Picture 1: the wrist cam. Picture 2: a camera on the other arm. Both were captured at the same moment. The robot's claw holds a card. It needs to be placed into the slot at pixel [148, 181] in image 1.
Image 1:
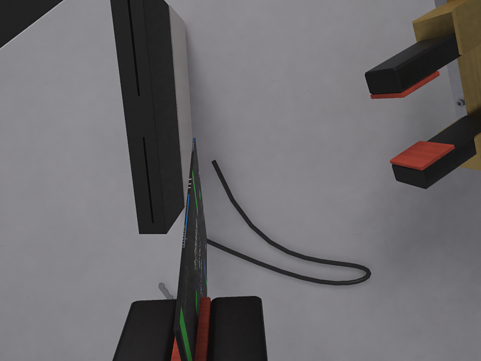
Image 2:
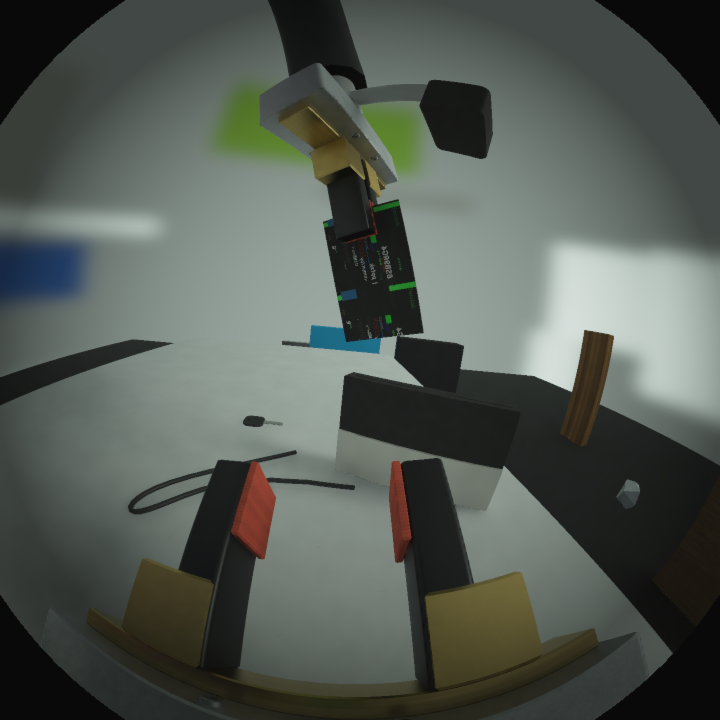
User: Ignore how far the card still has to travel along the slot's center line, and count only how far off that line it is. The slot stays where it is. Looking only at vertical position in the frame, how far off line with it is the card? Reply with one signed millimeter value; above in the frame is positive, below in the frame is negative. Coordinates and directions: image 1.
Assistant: +6.6 mm
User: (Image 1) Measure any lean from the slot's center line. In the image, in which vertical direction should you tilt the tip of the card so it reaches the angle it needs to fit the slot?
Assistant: Down
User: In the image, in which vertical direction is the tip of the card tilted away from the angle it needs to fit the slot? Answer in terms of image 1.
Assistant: Up
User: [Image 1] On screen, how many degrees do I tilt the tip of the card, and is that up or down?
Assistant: 14°, down
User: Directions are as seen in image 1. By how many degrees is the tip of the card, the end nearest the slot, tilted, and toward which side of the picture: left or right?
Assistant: 9° to the left
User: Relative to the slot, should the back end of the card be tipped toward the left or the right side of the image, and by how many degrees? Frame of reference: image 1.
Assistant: Toward the left side, 9 degrees
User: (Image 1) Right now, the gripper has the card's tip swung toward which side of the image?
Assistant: Left
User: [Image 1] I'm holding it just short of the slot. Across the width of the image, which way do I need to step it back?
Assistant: To the left.
